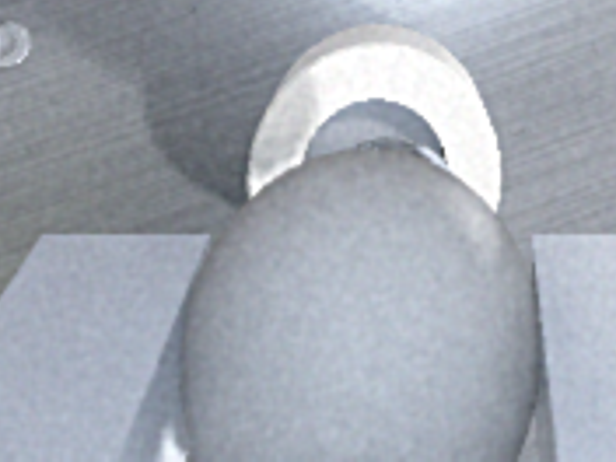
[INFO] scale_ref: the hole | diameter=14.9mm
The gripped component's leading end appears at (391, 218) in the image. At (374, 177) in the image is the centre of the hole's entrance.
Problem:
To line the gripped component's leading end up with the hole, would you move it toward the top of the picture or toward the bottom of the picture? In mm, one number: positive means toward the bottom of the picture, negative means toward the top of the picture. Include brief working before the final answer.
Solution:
Leading end at (391, 218), hole at (374, 177)
Gap along the axis ≈ 13.9 mm
Pushed straight in, it lands at (390, 176)
Its miss has a component of 0.1 px toward the top of the picture
Scale that way ≈ 10.8 px/mm
Offset = 0.1 / 10.8 = 0.0 mm
Answer: 0.0
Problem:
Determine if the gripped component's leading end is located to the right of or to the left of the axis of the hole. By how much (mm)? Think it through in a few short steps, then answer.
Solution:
Leading end at (391, 218), hole at (374, 177)
Gap along the axis ≈ 13.9 mm
Pushed straight in, it lands at (390, 176)
Its miss has a component of 16.2 px right
Scale that way ≈ 10.02 px/mm
Offset = 16.2 / 10.02 = 1.6 mm
Answer: Right, 1.6 mm
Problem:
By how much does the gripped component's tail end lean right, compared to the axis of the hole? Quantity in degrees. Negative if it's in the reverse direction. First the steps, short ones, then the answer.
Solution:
Leading end at (391, 218)
30 mm back along its center line: (361, 351)
If it were straight, that would be at (393, 361)
The difference has a component of 32.9 px left
At about 16.03 px/mm, that's 32.9 / 16.03 = 2.1 mm
Its tail end leans asin(2.1 / 30) = 4° that way, so its leading end points right
Answer: -4
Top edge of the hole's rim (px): (375, 98)
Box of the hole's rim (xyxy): [300, 98, 448, 258]
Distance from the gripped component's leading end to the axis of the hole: 1.6 mm
